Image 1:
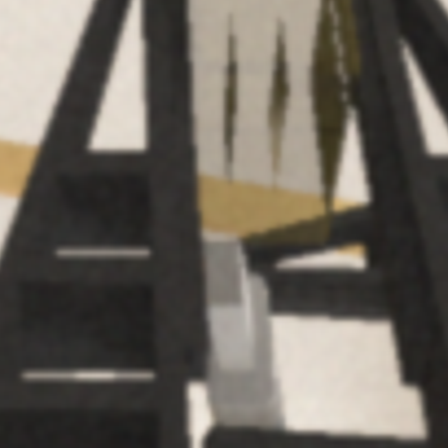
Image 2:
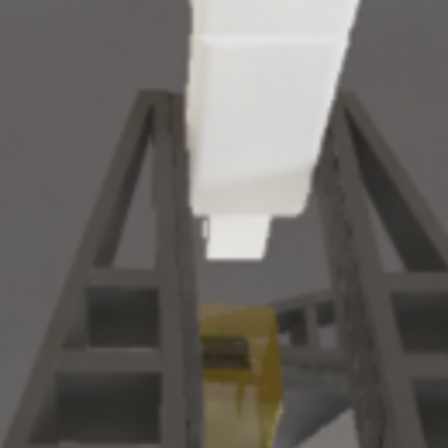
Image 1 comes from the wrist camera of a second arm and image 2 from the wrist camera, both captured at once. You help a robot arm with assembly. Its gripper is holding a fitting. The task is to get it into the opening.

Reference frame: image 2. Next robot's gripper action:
Swing the fitting's tail end 7.1° away from the viewer, pivoting on its tip. Shift the fitting 1 mm to the right and 1 mm toward the viewer. Then guide it straight in.
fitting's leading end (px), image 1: (223, 272)
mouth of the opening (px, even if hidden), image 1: (248, 154)
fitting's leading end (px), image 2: (232, 243)
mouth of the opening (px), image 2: (222, 351)
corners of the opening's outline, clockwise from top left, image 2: (196, 334), (247, 335), (249, 368), (198, 366)
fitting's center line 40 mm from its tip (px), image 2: (262, 57)
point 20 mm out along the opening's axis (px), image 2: (237, 268)
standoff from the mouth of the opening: 23 mm
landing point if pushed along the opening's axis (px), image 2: (216, 342)
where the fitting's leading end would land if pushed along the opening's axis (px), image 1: (235, 146)
